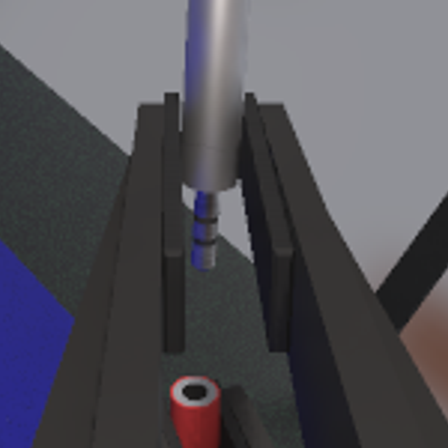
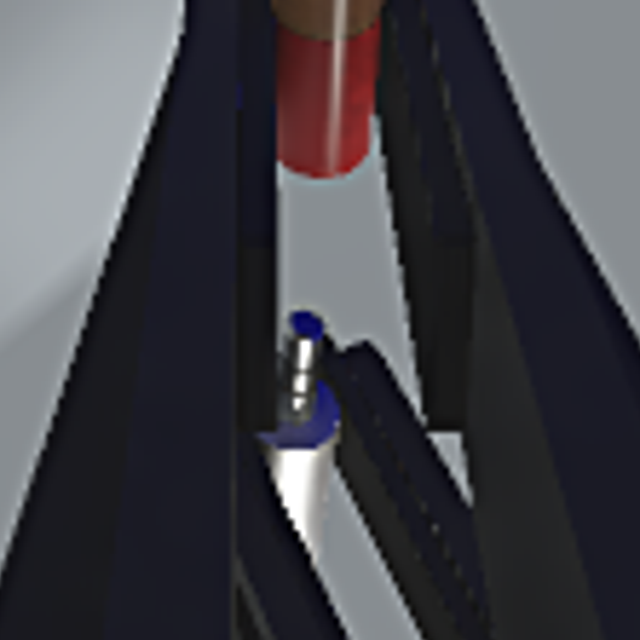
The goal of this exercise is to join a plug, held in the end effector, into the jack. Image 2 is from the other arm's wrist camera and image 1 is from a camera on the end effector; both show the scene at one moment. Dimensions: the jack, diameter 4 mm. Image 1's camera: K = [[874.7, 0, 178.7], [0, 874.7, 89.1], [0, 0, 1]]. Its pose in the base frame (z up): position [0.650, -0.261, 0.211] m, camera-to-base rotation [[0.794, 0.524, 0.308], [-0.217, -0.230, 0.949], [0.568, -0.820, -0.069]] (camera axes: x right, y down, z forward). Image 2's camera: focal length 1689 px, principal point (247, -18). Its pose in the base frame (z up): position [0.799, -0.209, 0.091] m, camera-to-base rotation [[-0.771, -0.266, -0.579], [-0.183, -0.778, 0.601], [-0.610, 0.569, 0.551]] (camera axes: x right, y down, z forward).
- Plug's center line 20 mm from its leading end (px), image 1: (210, 139)
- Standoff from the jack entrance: 23 mm
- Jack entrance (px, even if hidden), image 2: (319, 138)
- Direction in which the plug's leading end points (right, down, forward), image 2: [0.04, -0.71, -0.70]

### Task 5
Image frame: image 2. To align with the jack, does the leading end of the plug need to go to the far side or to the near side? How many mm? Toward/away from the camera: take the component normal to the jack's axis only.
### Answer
Far side, 1 mm

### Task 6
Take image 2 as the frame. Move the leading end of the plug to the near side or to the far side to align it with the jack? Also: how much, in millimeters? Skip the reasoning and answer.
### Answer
Far side, 1 mm
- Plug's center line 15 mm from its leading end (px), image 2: (293, 417)

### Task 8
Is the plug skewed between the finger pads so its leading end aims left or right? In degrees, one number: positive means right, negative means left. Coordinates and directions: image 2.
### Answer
3
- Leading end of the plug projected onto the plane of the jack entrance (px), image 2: (312, 151)
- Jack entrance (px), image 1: (195, 392)

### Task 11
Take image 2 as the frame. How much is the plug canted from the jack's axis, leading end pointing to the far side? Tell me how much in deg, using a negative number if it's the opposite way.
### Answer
1
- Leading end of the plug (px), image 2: (304, 323)
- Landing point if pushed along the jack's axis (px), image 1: (201, 395)

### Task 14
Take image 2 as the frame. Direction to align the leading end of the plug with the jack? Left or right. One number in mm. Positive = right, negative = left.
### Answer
1

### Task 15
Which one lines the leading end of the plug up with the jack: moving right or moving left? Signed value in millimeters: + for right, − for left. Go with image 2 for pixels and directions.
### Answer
1
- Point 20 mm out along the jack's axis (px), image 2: (312, 289)
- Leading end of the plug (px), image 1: (203, 265)
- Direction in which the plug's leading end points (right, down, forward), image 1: [-0.04, 0.94, 0.35]
